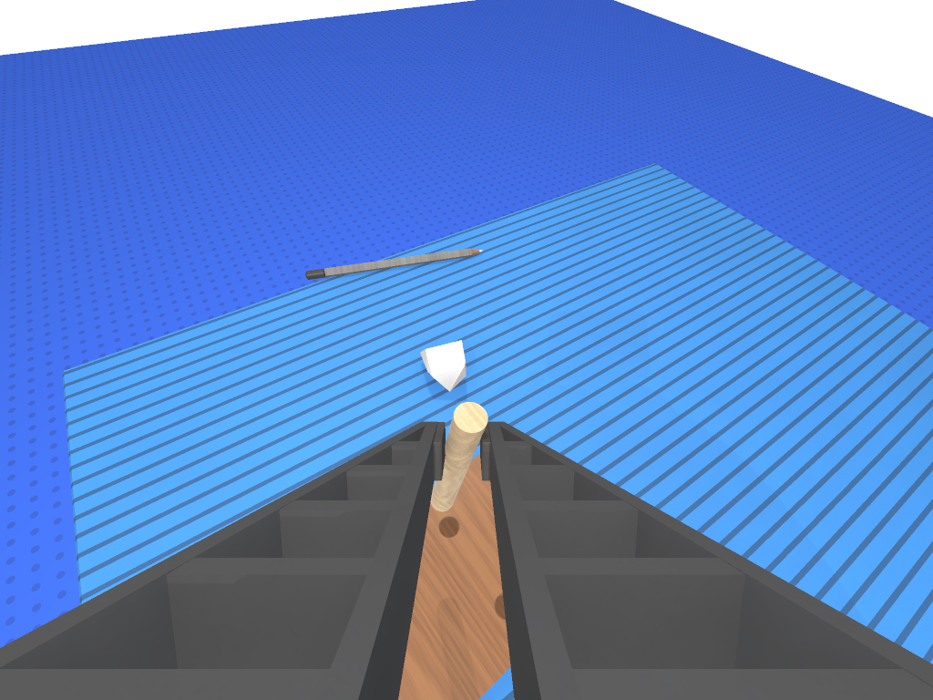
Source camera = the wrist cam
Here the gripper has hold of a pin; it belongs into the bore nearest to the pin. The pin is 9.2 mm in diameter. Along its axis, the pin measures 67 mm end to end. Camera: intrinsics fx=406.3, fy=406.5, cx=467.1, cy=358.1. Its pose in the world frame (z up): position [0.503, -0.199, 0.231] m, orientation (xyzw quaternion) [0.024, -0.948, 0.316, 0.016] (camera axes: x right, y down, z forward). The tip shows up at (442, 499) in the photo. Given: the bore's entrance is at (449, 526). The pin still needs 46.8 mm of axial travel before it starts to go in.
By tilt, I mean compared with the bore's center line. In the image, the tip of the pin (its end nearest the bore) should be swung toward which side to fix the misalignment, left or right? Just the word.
right

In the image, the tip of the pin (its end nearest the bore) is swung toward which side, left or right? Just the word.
left

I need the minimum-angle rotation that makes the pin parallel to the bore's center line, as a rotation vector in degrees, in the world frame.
[-1, 7, 0]

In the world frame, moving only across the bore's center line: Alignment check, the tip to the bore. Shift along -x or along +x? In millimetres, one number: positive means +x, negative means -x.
-3

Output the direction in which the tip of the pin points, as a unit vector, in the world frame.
[0.12, 0.01, -0.99]

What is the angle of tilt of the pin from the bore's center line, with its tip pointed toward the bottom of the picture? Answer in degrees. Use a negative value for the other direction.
0

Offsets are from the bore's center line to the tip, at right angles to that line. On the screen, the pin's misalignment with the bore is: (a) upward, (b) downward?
(b) downward

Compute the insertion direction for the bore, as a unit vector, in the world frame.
[0.00, 0.00, -1.00]

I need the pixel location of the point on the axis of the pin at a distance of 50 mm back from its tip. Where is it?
(461, 445)

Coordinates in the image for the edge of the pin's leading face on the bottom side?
(441, 511)

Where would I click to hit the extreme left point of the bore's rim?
(439, 526)

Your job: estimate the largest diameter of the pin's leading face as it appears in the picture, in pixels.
24 px

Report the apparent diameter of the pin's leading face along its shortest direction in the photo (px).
23 px

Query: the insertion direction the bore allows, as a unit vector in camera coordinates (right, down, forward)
[-0.05, 0.60, 0.80]

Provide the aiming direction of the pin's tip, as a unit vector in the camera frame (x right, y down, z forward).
[-0.16, 0.60, 0.79]

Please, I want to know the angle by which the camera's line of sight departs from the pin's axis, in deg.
19°

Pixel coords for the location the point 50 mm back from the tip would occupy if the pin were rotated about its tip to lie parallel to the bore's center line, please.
(441, 445)

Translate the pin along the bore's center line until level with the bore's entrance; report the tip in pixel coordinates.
(442, 530)
